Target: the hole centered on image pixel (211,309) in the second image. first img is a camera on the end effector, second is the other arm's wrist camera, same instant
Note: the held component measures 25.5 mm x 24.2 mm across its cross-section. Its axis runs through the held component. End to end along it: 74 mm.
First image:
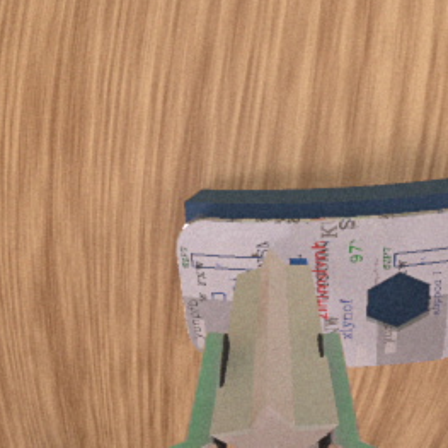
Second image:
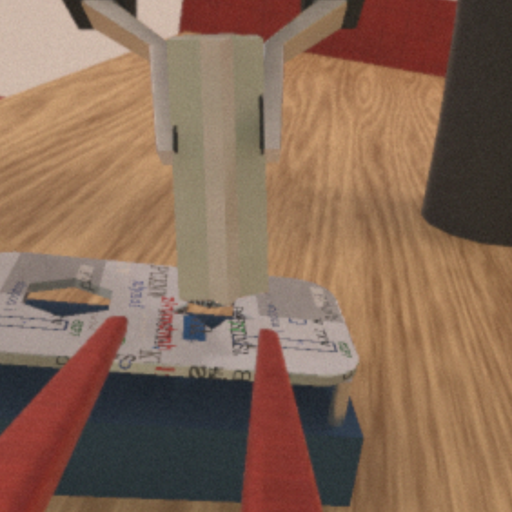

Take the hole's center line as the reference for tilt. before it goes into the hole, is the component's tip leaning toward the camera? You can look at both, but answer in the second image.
yes
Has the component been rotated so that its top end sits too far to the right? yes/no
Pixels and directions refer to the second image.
no
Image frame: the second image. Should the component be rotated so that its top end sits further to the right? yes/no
yes
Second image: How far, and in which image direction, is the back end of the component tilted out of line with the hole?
10° to the left
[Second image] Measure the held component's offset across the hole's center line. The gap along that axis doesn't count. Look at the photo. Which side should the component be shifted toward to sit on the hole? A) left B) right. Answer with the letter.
A
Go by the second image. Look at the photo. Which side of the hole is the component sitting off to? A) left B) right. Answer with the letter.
B
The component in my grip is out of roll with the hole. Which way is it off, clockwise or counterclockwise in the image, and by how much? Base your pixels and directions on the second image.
Counterclockwise, by 5°.
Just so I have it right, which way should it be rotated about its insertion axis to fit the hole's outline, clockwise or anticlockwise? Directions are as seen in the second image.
Clockwise
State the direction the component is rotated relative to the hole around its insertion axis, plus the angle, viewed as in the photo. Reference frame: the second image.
counterclockwise, 5°
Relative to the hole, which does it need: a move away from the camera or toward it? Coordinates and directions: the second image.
away
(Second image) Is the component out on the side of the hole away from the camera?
No
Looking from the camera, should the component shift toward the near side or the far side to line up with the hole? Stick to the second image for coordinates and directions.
Far side
